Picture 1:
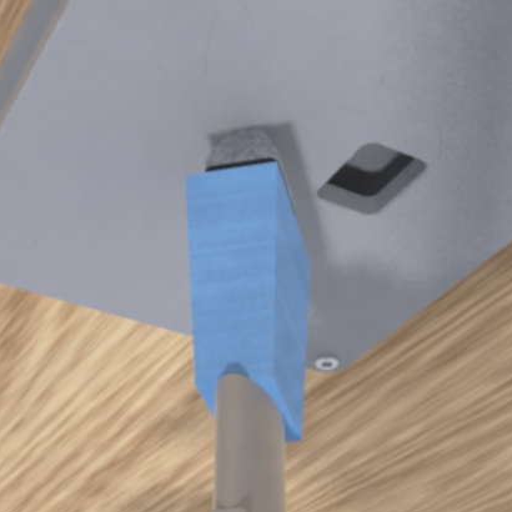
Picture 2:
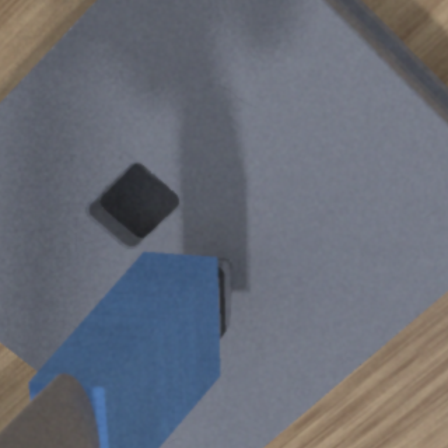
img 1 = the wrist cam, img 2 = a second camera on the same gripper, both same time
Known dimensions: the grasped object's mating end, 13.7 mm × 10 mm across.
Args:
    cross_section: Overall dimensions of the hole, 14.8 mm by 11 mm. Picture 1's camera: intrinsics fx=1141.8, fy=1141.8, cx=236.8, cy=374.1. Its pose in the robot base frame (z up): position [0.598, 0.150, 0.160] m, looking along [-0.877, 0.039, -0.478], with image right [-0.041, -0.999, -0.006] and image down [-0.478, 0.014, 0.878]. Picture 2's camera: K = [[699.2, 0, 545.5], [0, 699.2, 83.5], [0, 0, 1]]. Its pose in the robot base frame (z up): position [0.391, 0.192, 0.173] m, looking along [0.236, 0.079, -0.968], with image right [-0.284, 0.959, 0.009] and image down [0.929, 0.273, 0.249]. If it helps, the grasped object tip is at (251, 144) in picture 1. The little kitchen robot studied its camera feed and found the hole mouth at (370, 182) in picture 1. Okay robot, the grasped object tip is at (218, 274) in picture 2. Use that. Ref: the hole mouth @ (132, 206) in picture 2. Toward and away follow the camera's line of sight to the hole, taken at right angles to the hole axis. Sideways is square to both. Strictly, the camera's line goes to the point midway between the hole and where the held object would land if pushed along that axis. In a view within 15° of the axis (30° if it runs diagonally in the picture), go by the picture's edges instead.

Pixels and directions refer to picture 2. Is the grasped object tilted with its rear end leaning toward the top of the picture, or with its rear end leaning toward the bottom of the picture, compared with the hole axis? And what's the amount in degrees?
0 deg
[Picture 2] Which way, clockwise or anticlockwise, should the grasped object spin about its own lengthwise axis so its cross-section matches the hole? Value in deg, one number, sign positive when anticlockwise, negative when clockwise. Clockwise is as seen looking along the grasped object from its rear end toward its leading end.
-42
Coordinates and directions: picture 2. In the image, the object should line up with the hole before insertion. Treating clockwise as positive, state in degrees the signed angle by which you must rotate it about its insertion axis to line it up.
+42°
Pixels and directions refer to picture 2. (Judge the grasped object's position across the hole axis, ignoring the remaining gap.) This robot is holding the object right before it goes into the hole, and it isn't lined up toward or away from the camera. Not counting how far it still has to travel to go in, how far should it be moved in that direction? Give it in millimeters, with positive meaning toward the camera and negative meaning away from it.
-1.1 mm
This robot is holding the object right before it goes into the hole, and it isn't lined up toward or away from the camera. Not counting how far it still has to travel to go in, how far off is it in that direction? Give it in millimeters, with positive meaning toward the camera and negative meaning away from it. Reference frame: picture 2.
+1.1 mm
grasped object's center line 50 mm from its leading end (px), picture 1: (250, 470)
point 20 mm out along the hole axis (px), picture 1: (377, 297)
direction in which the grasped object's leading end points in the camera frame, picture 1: [0.01, -0.88, 0.48]
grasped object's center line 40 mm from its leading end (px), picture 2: (83, 430)
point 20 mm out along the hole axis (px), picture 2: (60, 260)
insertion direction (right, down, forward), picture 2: [-0.01, -0.25, 0.97]
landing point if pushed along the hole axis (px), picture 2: (218, 274)
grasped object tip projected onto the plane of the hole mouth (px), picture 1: (251, 143)
